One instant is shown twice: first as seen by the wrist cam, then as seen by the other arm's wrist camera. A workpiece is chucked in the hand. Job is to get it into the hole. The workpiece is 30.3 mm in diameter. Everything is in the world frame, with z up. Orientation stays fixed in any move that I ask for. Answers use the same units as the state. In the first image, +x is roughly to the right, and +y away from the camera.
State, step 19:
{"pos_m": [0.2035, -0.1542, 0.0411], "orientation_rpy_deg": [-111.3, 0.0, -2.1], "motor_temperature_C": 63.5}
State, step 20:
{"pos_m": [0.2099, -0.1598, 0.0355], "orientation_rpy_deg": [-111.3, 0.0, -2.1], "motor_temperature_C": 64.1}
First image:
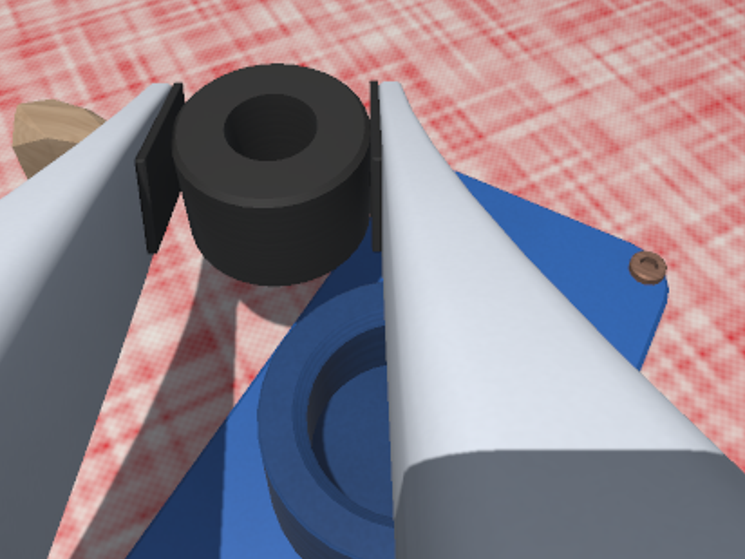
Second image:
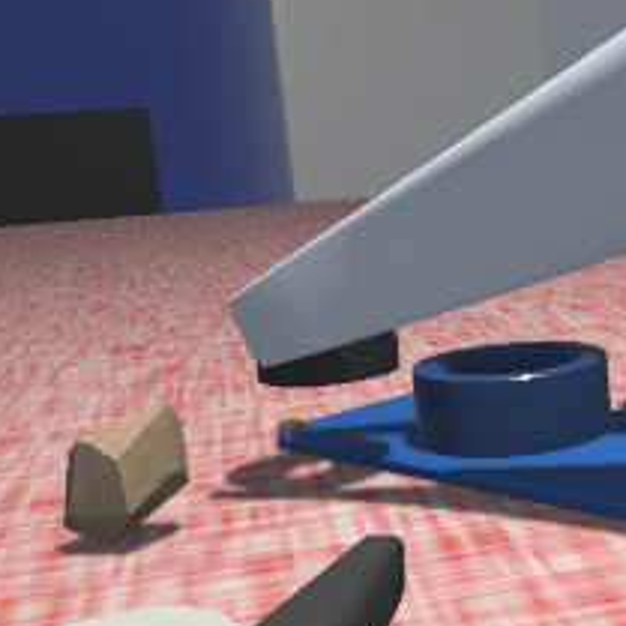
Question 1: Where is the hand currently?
[0.2099, -0.1598, 0.0355]
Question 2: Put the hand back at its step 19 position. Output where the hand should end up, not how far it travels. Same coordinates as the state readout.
[0.2035, -0.1542, 0.0411]
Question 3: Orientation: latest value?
[-111.3, 0.0, -2.1]
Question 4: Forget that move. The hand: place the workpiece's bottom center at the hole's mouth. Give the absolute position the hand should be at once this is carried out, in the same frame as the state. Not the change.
[0.2293, -0.1952, 0.0332]
